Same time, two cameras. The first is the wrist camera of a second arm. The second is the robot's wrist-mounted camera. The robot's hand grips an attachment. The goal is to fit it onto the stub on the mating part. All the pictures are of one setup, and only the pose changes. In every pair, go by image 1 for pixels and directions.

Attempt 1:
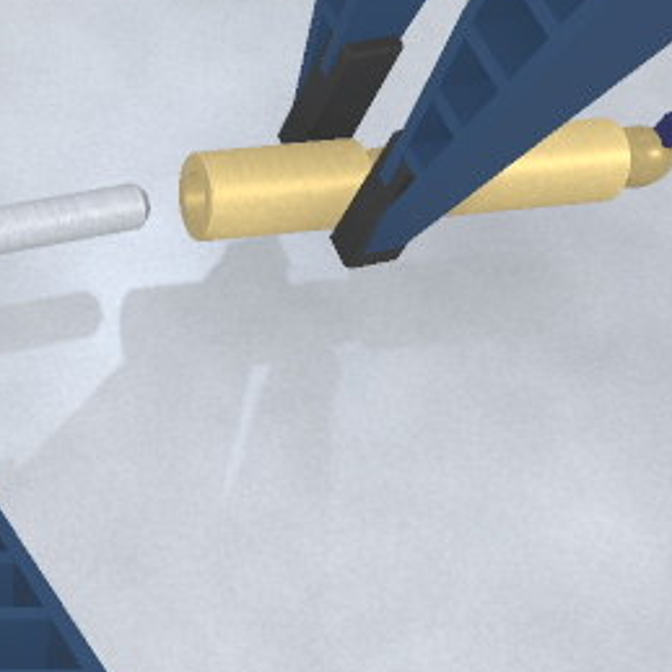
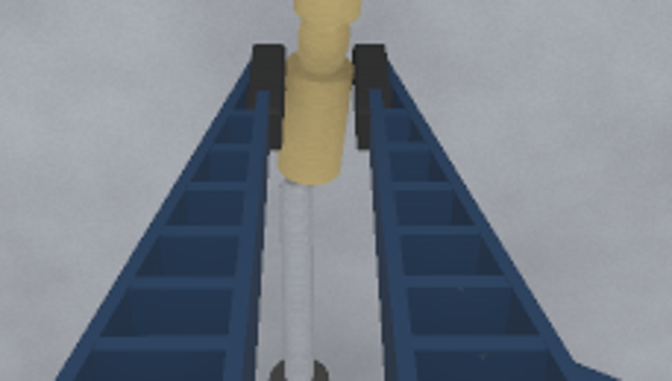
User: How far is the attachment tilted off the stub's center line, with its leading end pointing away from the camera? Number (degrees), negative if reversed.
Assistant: 3
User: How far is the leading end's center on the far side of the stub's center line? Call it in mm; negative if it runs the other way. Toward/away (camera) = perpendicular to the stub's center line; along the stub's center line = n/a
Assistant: -4.6
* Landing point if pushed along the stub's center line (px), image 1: (156, 204)
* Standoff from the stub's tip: 6.3 mm

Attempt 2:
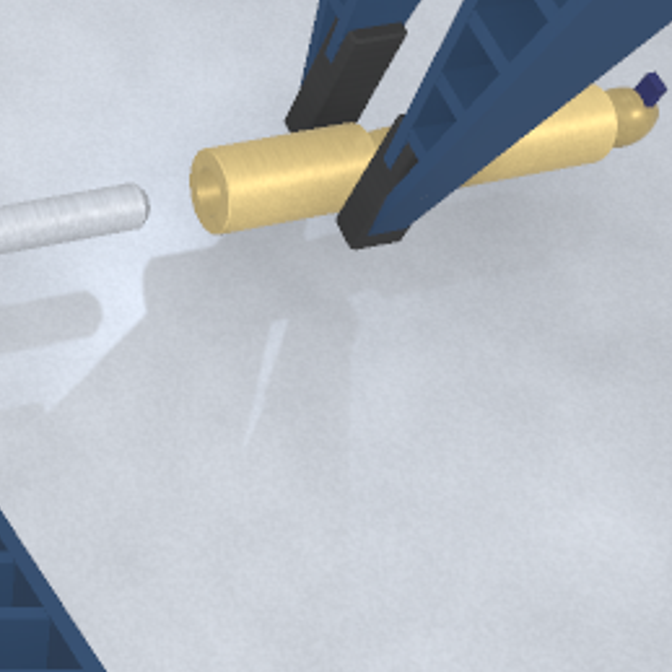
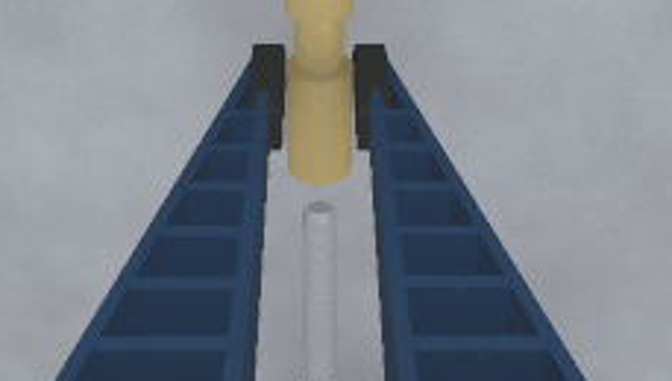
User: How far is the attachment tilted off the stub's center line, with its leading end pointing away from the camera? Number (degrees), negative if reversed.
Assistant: 0
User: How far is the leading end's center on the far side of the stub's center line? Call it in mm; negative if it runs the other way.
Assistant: 0.0
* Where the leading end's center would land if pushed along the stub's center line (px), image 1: (143, 204)
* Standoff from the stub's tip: 10.8 mm

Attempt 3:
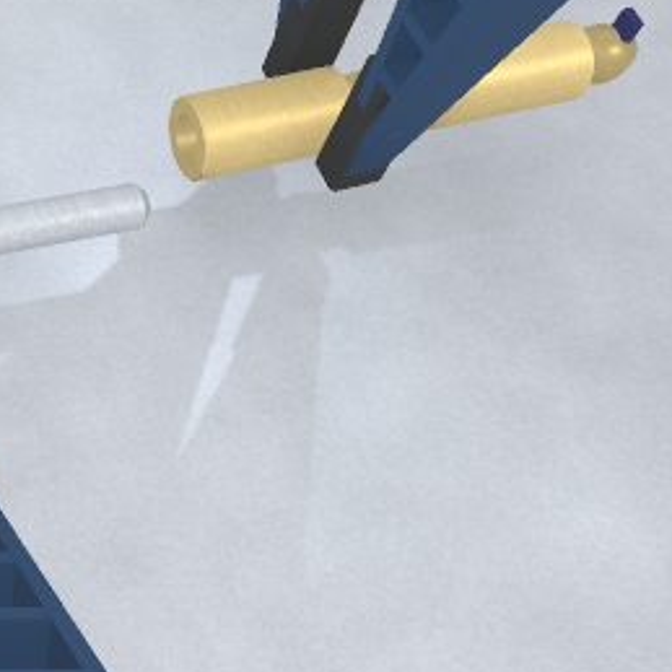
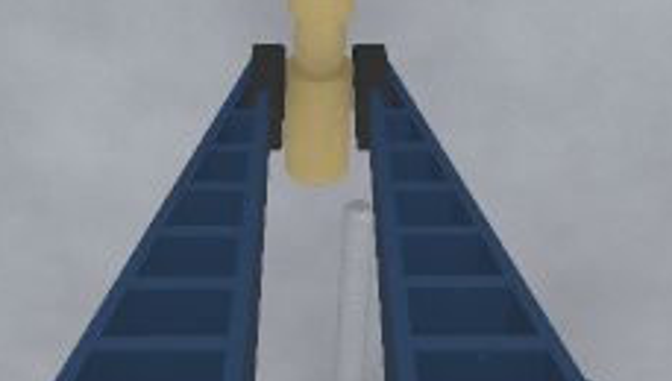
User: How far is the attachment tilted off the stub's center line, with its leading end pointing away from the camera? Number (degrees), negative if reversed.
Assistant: 1
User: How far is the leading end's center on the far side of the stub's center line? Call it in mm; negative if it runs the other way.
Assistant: 4.6
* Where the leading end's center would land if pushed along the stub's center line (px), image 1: (123, 150)
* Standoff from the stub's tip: 10.6 mm

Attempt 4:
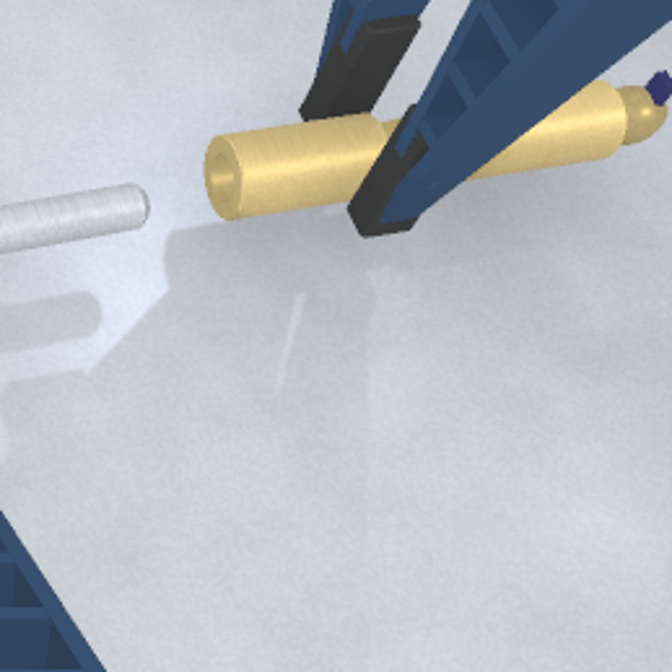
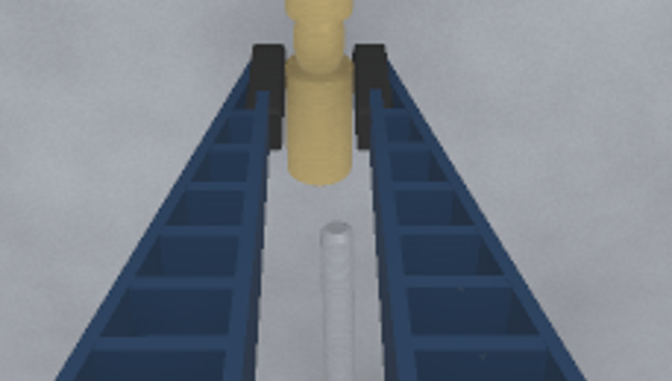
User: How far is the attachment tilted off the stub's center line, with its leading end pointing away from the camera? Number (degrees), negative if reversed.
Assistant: 0
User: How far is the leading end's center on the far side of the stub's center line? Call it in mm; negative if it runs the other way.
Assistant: 3.4
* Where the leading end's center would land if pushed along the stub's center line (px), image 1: (133, 194)
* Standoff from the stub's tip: 15.0 mm
